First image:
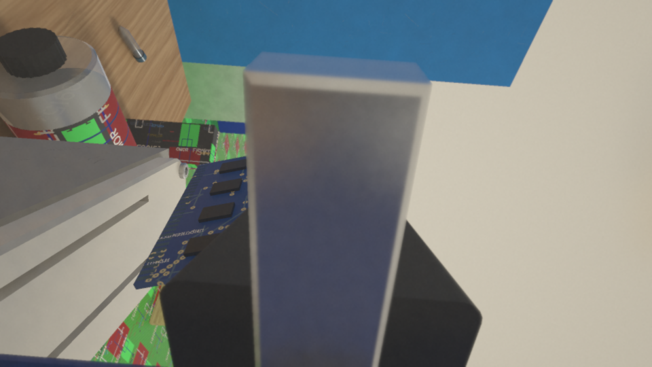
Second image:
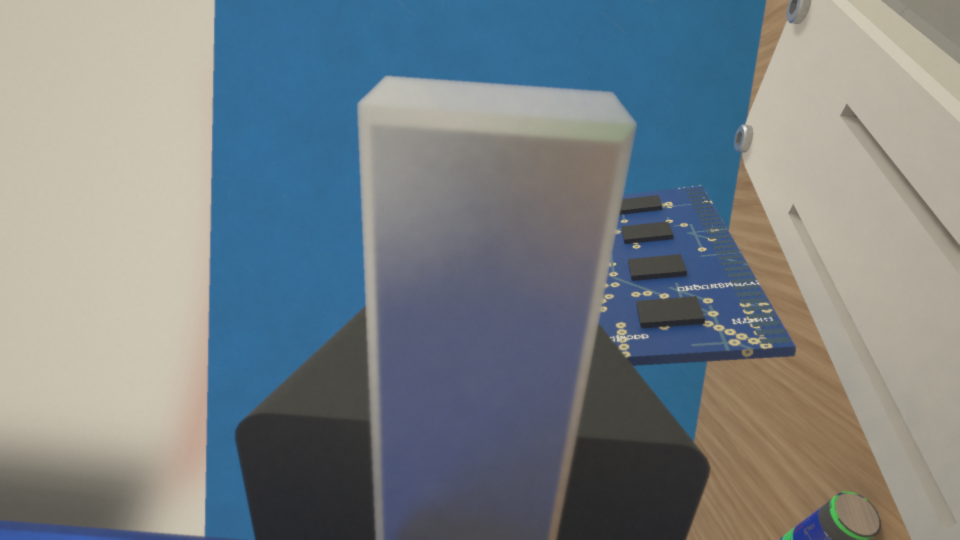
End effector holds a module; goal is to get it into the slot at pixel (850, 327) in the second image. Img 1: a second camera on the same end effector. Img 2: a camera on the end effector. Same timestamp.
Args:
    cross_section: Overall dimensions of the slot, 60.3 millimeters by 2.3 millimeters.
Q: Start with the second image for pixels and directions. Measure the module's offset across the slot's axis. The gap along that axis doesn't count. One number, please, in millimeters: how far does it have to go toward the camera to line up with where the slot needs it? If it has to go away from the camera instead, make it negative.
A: +13 mm
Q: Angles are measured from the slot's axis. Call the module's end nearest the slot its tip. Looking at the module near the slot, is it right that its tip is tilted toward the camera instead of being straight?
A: Yes
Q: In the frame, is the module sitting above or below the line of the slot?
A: Above
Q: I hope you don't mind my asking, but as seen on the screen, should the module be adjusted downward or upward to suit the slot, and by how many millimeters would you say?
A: Downward, 11 mm
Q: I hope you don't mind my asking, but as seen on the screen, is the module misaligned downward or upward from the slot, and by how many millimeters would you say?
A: Upward, 11 mm
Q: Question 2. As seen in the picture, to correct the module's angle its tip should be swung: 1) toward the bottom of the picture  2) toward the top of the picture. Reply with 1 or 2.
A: 1
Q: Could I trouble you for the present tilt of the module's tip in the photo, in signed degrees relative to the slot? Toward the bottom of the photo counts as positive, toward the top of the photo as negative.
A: -11.3°
